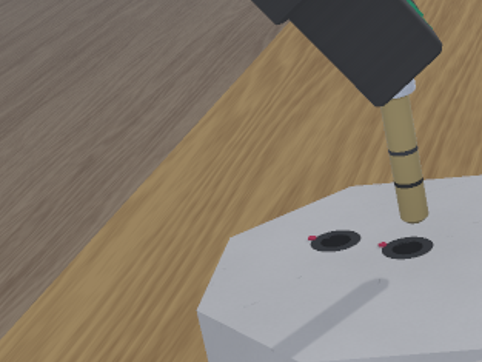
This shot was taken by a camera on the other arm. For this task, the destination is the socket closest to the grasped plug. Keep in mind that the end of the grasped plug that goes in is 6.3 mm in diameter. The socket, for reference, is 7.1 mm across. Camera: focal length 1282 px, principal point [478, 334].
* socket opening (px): [407, 247]
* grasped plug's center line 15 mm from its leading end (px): [404, 156]
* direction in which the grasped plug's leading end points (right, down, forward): [0.13, 0.85, 0.52]
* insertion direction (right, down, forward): [0.10, 0.87, 0.48]
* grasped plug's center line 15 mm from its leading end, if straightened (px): [406, 155]
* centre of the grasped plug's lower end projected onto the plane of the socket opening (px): [419, 253]
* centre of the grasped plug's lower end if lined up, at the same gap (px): [402, 214]
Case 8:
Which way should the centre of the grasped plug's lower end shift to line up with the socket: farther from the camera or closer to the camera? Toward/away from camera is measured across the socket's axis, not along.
farther
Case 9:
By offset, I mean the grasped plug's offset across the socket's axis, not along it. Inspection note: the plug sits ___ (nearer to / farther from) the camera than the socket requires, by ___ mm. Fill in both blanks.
Nearer to, 4 mm
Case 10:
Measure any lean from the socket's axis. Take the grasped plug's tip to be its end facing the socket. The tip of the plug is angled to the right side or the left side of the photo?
It is angled to the right side.
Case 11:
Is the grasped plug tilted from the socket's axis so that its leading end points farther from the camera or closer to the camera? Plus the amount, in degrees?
2.6 degrees farther
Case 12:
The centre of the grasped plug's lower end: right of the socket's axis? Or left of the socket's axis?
right
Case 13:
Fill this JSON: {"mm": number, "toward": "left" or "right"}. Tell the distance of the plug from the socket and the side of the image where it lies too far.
{"mm": 3, "toward": "right"}
